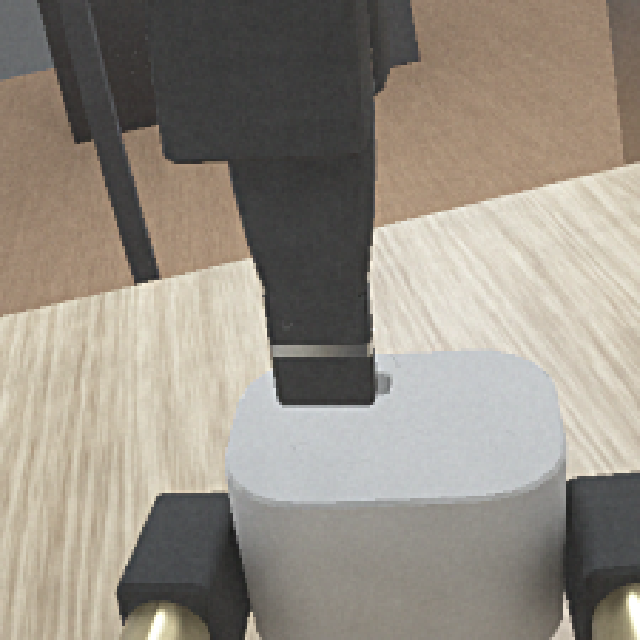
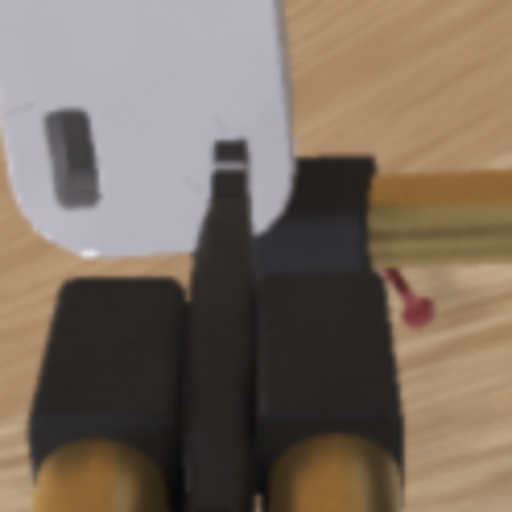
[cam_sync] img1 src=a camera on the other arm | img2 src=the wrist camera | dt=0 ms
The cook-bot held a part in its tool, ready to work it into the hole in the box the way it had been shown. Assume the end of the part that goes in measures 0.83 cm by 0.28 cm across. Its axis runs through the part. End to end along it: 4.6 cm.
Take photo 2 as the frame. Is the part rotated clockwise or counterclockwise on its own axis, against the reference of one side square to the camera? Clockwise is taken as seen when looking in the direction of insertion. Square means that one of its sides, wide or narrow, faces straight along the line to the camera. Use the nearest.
counterclockwise
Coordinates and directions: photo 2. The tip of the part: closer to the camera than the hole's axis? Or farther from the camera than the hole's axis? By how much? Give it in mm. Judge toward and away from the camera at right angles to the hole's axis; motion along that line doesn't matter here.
4 mm closer
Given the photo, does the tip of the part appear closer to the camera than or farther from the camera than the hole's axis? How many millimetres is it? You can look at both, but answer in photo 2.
4 mm closer
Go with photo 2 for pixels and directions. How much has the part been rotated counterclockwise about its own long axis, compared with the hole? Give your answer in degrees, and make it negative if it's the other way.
-4
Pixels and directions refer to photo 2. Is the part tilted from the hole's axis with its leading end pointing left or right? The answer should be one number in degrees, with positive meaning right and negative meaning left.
0
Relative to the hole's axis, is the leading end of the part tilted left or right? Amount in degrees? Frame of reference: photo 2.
0 degrees
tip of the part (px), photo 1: (328, 397)
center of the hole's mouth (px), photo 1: (342, 384)
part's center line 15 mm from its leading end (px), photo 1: (310, 235)
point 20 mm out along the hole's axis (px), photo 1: (322, 197)
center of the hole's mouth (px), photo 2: (73, 160)
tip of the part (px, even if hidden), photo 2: (233, 183)
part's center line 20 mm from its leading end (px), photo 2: (227, 311)
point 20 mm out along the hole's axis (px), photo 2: (43, 275)
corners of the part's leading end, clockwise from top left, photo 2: (214, 140), (247, 139), (251, 225), (219, 226)
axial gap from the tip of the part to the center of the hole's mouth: 8 mm
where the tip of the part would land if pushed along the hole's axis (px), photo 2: (235, 143)
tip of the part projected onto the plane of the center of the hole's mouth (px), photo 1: (337, 470)
